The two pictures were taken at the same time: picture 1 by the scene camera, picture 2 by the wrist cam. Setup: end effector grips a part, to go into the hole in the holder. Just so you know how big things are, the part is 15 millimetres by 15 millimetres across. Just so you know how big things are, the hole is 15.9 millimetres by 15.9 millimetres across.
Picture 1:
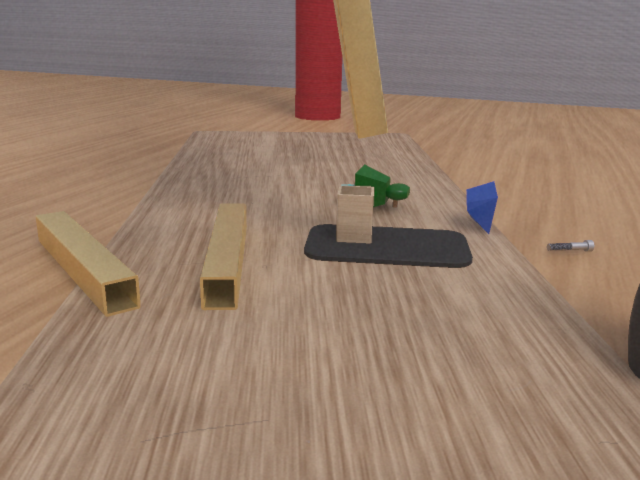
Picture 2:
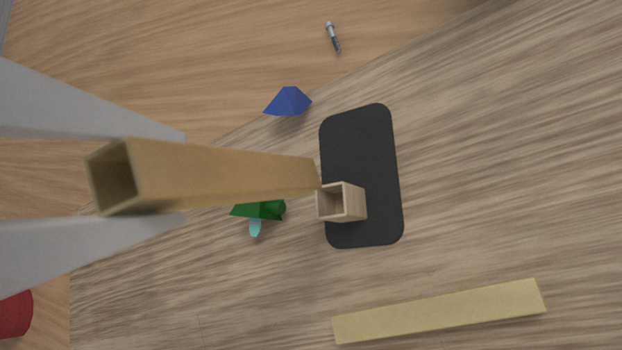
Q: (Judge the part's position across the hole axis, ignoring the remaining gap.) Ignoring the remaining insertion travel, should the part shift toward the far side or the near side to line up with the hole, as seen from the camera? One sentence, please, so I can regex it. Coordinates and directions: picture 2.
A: It should shift toward the far side.
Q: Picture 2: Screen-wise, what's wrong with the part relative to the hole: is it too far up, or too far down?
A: It's too far up on the screen.
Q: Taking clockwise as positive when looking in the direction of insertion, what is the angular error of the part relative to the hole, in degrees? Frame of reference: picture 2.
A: -10°
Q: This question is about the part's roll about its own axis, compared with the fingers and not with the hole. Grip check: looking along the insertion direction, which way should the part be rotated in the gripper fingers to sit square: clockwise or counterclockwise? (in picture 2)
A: Clockwise
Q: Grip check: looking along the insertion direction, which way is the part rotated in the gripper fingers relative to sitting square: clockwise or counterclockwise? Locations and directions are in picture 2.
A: Counterclockwise
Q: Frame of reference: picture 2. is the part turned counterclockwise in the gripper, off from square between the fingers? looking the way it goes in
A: yes
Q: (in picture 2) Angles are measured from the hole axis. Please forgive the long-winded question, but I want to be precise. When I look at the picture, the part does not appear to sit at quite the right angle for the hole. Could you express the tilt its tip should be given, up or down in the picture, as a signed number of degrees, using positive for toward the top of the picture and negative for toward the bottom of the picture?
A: -7°
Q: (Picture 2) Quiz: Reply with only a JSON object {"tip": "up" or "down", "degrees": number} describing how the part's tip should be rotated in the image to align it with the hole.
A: {"tip": "down", "degrees": 7}
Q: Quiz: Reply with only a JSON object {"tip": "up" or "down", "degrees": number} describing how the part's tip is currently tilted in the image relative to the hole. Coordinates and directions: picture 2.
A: {"tip": "up", "degrees": 7}
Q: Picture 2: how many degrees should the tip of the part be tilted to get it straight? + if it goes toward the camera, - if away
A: +11°
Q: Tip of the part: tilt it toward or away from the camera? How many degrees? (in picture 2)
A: Toward, 11°
